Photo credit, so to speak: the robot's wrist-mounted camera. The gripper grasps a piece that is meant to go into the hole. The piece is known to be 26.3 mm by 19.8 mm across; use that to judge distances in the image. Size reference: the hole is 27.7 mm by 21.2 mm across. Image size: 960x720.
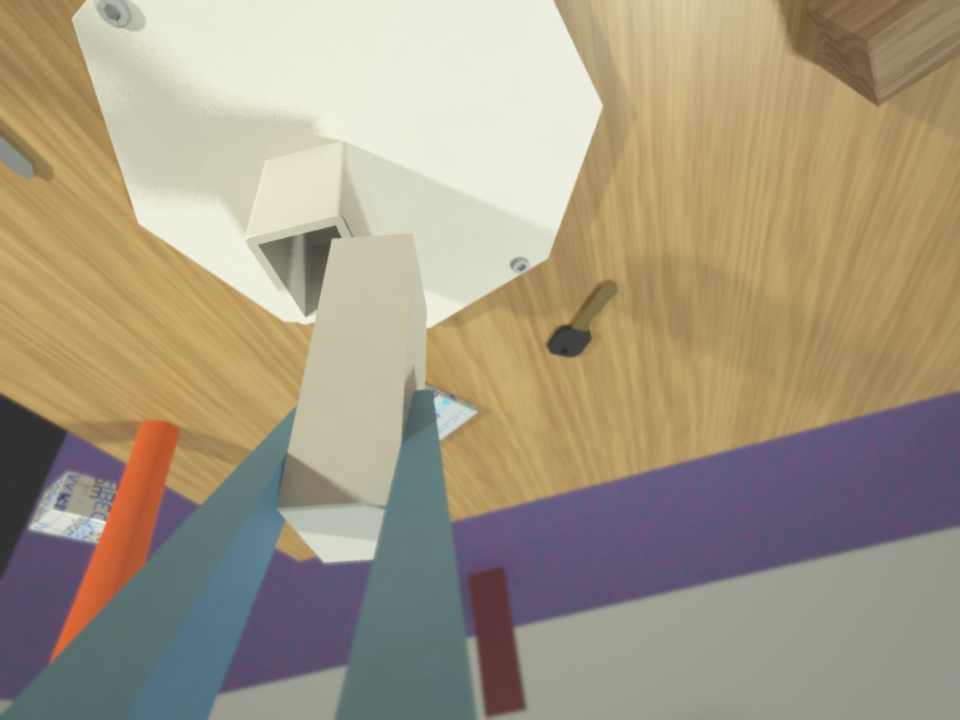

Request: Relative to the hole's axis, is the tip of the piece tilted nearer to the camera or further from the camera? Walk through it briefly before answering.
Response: If it were straight, the piece would be seen about 39° from end-on
It's seen about 42° from end-on
Its rear end leans 42 - 39 = 3° further from the camera, so its tip points nearer to the camera
Answer: nearer
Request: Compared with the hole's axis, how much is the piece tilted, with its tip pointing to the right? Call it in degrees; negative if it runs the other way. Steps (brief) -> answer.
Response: Tip at (383, 275)
50 mm back along its center line: (366, 440)
If it were straight, that would be at (386, 434)
The difference has a component of 19.2 px to the left
At about 5.0 px/mm, that's 19.2 / 5.0 = 3.8 mm
Its rear end leans asin(3.8 / 50) = 4° that way, so its tip points to the right
Answer: +4
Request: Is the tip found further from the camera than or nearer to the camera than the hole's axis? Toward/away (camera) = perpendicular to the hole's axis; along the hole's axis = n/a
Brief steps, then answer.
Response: Tip at (383, 275), hole at (319, 274)
Gap along the axis ≈ 8.5 mm
Pushed straight in, it lands at (382, 255)
Its miss has a component of 25.0 px nearer to the camera
Scale that way ≈ 2.86 px/mm
Offset = 25.0 / 2.86 = 8.7 mm
Answer: nearer
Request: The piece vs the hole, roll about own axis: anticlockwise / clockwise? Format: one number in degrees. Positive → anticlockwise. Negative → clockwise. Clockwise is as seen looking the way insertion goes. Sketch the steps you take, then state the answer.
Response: Across its tip, its midline runs from (347, 277) to (418, 272)
Matched to the hole, that would run from (349, 281) to (417, 269)
So it's rolled about 8° clockwise
Answer: -8
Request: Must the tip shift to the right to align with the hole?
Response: no
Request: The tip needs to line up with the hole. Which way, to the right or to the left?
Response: left
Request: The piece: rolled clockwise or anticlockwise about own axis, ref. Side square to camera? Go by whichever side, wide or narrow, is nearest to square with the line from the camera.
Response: anticlockwise
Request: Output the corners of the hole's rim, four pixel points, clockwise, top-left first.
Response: (257, 244), (335, 225), (373, 301), (305, 317)
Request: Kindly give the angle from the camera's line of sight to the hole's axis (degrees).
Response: 40
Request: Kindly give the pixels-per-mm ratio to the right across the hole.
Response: 3.8
